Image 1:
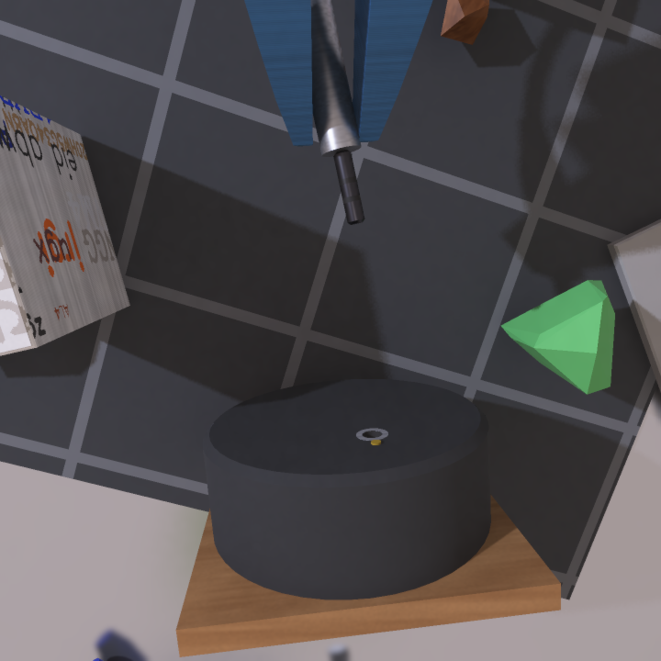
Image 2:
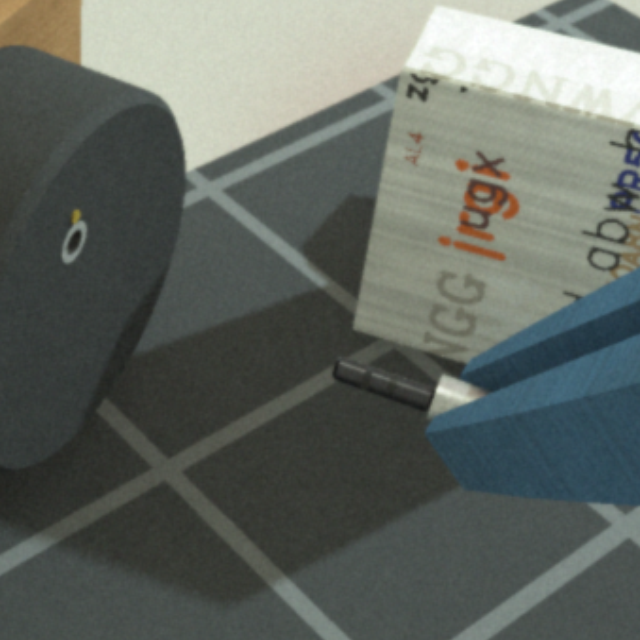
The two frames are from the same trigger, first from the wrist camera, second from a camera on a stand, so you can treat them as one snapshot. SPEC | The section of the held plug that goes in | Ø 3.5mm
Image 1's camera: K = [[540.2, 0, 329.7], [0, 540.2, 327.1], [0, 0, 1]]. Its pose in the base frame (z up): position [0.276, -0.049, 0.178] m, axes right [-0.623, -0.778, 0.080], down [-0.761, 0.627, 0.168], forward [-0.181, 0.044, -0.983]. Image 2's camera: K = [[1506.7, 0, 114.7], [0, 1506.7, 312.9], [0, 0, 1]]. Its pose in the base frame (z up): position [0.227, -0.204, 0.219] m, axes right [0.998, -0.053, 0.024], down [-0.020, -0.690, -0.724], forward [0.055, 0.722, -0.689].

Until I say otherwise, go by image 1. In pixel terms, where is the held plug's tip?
x=356, y=223
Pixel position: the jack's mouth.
x=372, y=434
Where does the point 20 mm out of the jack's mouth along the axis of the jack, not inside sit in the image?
x=366, y=339
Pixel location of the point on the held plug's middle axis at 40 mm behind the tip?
x=311, y=10
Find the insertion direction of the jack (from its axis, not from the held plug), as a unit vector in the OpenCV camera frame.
[0.07, 0.98, 0.17]
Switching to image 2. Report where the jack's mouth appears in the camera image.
x=74, y=242
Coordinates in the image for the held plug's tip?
x=335, y=366
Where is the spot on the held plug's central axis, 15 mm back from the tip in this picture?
x=440, y=403
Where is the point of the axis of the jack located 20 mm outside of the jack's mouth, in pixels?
x=192, y=292
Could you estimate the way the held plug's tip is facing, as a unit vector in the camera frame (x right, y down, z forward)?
[-0.92, -0.33, 0.24]
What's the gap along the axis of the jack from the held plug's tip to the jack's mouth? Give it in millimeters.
42.6 mm
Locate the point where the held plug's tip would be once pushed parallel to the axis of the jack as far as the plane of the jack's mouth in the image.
x=74, y=255
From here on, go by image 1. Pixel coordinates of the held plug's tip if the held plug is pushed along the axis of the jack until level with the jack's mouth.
x=369, y=429
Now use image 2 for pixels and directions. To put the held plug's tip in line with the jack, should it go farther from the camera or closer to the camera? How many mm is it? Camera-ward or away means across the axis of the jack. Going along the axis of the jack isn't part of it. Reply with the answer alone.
closer, 2.0 mm
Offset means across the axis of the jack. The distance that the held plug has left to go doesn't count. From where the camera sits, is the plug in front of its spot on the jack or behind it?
behind
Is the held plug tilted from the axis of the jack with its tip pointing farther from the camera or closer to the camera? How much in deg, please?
closer, 7.6°
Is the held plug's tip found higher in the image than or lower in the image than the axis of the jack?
lower
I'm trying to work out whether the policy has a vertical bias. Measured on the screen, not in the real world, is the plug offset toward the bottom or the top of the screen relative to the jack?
Bottom
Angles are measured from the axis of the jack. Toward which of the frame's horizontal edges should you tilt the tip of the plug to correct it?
Toward the top edge
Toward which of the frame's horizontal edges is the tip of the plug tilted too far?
Toward the bottom edge
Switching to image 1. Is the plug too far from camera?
Yes
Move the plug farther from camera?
No
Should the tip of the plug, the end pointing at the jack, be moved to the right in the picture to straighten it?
No
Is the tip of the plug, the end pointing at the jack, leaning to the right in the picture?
Yes
